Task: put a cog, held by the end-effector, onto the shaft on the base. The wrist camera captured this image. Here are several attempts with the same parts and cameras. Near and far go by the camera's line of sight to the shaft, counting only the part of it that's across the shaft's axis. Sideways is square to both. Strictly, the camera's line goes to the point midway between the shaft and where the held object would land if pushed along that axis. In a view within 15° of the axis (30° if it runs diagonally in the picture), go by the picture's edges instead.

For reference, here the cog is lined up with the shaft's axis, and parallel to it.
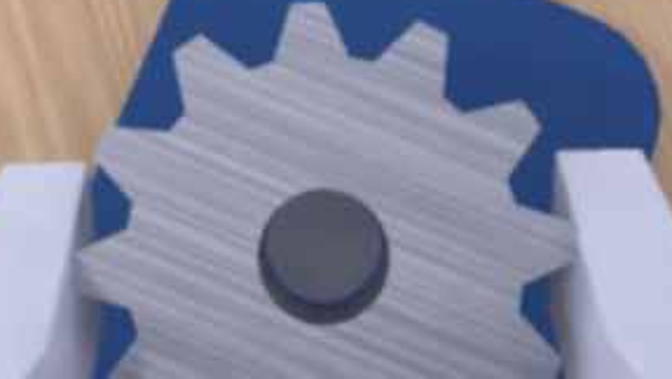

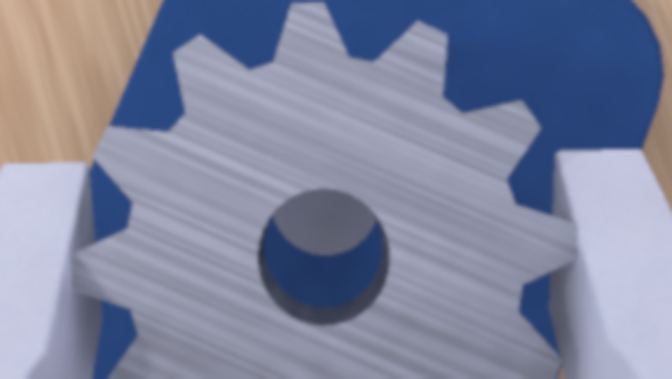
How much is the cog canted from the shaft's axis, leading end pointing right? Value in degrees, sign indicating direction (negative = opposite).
-2
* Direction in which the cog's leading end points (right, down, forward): [0.02, 0.21, 0.98]

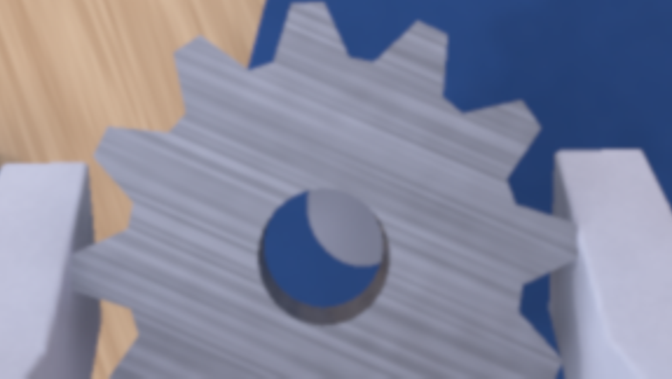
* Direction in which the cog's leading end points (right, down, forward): [0.02, 0.21, 0.98]

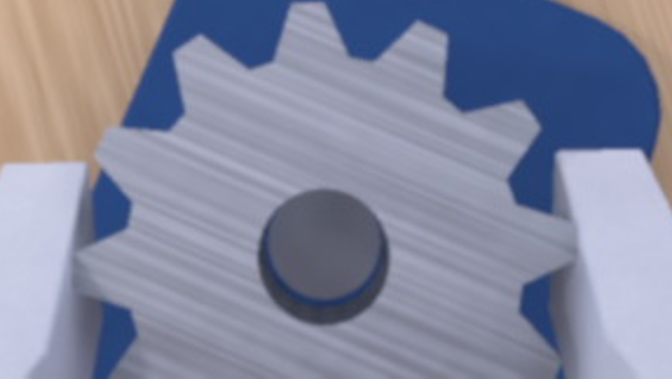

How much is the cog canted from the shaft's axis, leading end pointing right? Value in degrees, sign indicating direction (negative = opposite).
-1
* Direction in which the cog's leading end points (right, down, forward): [0.02, 0.21, 0.98]

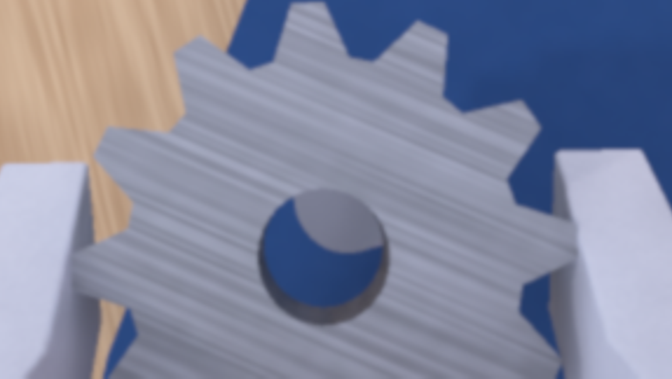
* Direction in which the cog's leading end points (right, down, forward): [0.02, 0.21, 0.98]
